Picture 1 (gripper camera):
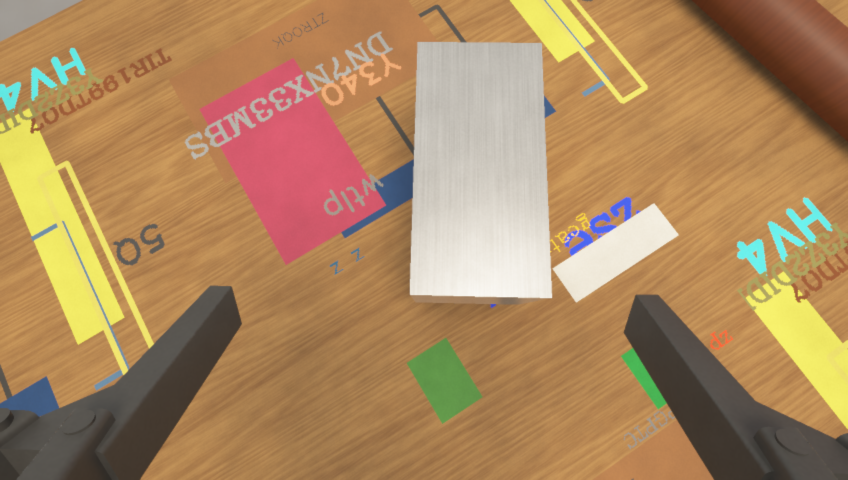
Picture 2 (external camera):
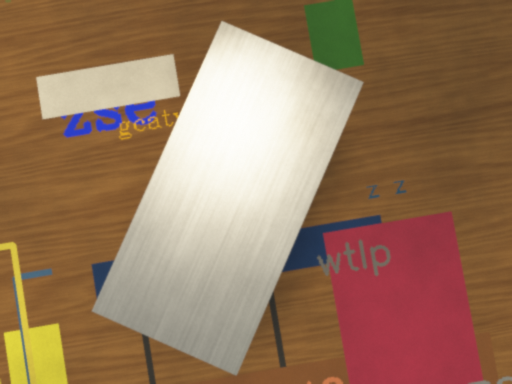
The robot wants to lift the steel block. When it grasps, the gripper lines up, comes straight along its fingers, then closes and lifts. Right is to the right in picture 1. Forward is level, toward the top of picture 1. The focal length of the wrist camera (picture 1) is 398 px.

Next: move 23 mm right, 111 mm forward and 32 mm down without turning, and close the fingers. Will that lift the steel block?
No

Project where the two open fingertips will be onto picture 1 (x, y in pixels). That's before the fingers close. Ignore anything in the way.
[353, 38] and [619, 40]

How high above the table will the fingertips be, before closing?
80 mm

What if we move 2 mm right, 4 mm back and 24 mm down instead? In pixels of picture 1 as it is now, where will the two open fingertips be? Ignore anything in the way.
[277, 321] and [601, 328]

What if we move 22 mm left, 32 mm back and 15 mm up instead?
[95, 444] and [575, 458]

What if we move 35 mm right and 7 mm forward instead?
[361, 280] and [752, 288]

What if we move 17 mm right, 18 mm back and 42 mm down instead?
[332, 359] and [626, 367]

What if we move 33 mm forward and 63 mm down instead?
[310, 236] and [552, 240]

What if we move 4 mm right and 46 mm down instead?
[302, 310] and [581, 316]

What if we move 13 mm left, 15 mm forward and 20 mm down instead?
[231, 263] and [555, 269]

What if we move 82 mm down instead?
[318, 312] and [545, 317]
